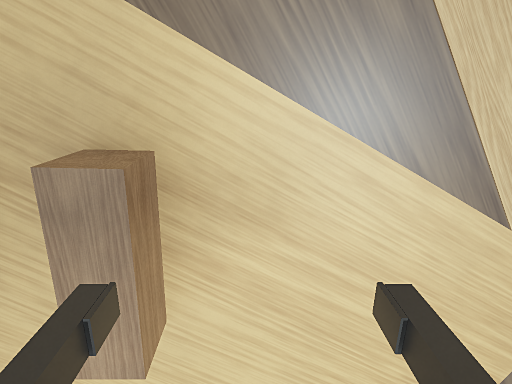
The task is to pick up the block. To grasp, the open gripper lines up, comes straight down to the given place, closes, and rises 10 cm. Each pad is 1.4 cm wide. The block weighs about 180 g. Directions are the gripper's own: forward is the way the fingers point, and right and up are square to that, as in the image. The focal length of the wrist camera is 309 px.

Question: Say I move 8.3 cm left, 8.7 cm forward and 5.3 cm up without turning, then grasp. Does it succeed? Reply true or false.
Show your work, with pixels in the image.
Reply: Open fingertips: [23, 126] and [187, 128]
Their height above the table: 1.2 cm
Way in: clear.
Between the pads: nothing. They close 0.8 cm to the side of it.
Answer: false
